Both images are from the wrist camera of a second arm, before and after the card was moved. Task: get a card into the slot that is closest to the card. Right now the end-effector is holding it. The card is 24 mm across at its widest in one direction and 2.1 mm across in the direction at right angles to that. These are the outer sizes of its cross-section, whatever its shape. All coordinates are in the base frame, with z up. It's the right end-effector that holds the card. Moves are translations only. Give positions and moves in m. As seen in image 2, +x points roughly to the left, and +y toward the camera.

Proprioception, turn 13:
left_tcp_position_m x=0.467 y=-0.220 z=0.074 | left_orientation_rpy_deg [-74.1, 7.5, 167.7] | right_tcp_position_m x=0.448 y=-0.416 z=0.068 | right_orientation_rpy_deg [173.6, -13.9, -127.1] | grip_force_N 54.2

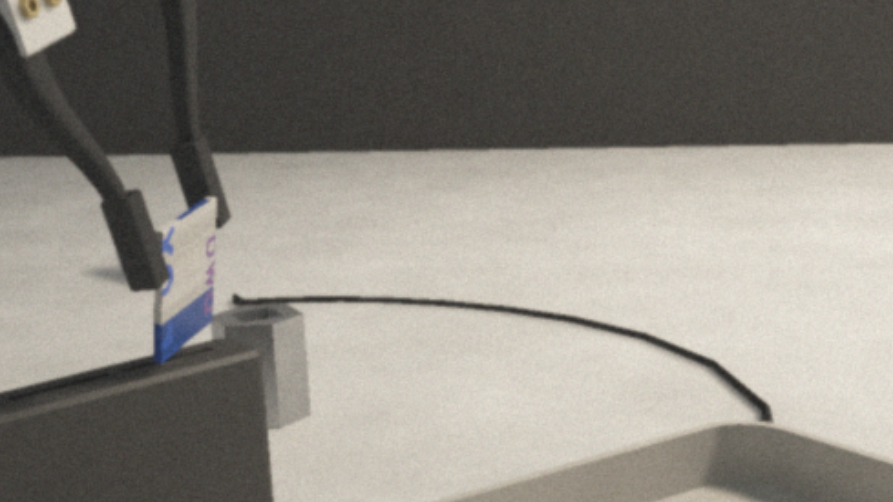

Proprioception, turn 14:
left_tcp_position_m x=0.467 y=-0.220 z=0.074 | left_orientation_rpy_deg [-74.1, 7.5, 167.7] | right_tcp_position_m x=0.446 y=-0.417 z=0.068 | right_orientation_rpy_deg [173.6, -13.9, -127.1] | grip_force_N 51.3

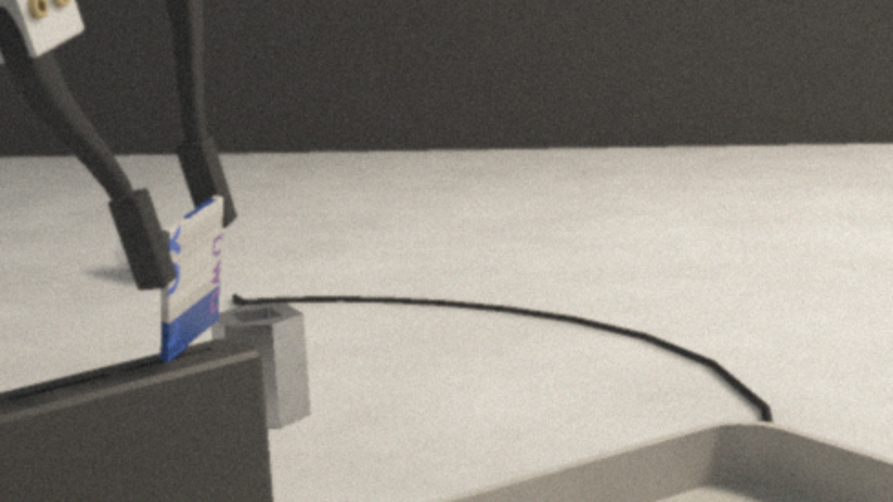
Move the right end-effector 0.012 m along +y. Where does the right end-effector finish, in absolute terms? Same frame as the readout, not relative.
x=0.446 y=-0.405 z=0.068
